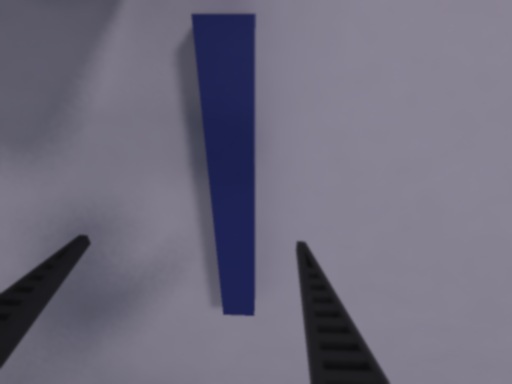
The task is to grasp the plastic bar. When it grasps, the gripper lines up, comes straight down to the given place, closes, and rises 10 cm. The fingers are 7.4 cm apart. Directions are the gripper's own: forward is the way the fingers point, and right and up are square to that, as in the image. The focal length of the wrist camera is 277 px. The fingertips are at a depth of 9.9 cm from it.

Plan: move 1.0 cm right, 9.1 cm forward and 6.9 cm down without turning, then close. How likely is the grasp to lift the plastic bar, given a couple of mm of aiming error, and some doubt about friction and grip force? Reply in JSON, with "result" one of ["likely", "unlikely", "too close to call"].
{"result": "likely"}

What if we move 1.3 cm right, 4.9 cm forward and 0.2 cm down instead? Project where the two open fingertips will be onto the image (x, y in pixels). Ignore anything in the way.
[166, 176] and [312, 179]

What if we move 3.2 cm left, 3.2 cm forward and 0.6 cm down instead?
[63, 200] and [219, 204]
